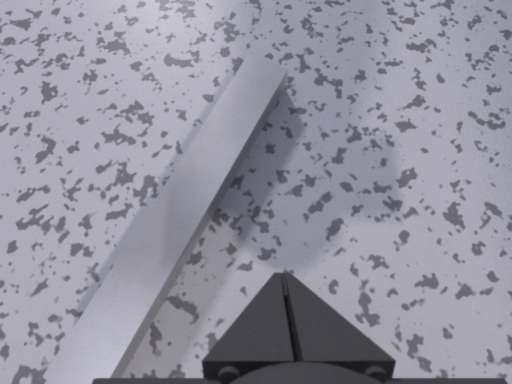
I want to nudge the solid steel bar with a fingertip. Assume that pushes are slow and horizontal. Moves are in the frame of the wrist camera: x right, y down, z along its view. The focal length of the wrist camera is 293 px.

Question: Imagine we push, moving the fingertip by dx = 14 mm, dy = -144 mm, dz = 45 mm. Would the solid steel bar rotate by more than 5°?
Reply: No

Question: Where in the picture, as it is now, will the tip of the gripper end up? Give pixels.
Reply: (299, 14)

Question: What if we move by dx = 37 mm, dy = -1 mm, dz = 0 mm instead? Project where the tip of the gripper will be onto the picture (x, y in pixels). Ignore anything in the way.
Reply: (365, 281)

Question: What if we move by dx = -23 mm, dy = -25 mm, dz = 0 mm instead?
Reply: (229, 225)

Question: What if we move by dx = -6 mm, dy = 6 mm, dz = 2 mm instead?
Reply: (267, 295)
